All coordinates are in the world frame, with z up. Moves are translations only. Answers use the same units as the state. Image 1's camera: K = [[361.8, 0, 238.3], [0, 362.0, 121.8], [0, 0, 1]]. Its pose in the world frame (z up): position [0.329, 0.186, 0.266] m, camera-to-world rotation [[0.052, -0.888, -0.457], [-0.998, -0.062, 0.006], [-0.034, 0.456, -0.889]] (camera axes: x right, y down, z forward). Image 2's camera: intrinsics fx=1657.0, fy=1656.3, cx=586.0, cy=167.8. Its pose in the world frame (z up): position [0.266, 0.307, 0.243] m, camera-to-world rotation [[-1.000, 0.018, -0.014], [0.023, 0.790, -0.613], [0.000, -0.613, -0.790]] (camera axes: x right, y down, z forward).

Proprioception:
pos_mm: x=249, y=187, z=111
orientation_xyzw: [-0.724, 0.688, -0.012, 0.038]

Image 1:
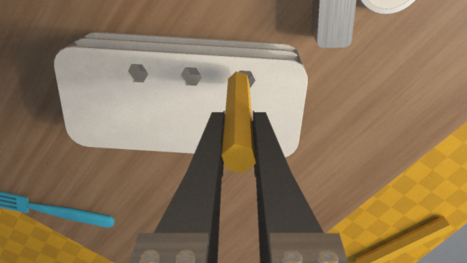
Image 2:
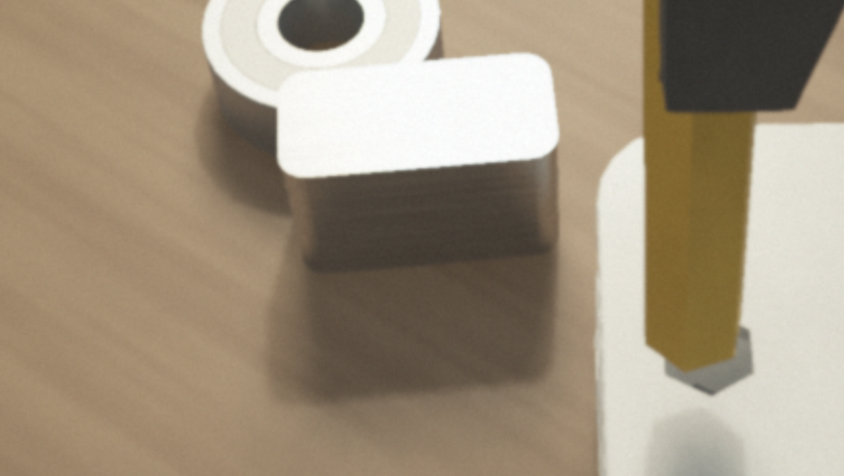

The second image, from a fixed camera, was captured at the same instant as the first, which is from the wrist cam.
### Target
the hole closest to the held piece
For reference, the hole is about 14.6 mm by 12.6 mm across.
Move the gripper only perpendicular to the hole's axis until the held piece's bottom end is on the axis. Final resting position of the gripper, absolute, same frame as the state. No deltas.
x=246, y=183, z=111

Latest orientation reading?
[-0.724, 0.688, -0.012, 0.038]
